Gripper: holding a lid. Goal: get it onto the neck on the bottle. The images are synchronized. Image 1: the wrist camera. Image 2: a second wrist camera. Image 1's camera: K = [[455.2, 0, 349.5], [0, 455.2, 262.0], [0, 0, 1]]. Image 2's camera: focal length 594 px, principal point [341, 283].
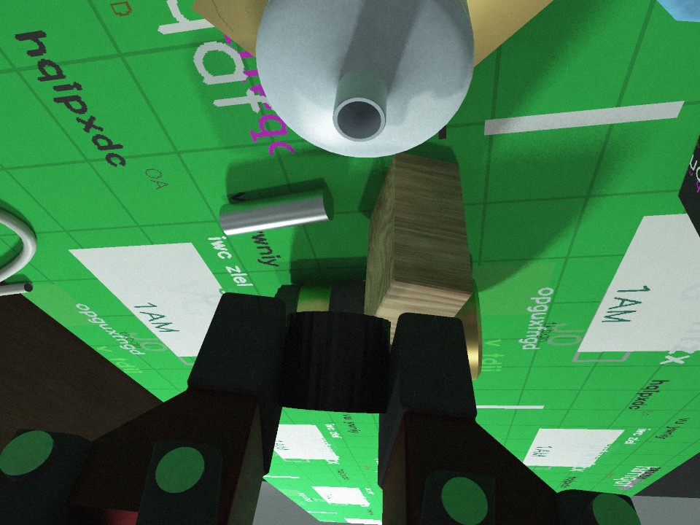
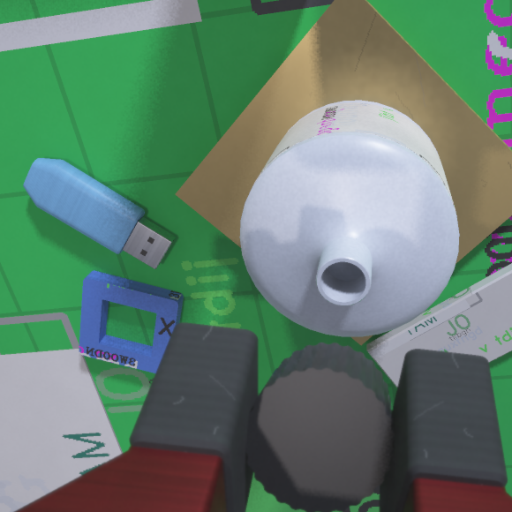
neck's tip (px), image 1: [359, 120]
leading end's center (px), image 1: [338, 319]
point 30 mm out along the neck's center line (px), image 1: [349, 225]
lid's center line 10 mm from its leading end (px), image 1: [334, 383]
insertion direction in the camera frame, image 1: [0.07, -0.79, 0.60]
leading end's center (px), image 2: [327, 404]
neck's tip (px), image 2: [343, 282]
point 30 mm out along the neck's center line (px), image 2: [331, 368]
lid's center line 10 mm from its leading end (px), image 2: [321, 430]
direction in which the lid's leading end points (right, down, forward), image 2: [0.05, -0.10, 0.99]
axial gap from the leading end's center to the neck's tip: 45.6 mm
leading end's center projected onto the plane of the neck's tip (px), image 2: [347, 258]
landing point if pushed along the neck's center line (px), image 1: [355, 141]

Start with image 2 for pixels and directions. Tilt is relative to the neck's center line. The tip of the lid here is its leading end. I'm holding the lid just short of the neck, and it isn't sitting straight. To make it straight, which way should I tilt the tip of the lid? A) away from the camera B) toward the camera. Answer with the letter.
B

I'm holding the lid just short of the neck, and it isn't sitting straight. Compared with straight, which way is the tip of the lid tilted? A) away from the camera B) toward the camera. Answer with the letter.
A

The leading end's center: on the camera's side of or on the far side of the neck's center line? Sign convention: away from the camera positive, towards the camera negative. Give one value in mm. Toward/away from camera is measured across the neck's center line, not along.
-5.5

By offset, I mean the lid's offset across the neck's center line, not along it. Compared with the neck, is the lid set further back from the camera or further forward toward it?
Further forward
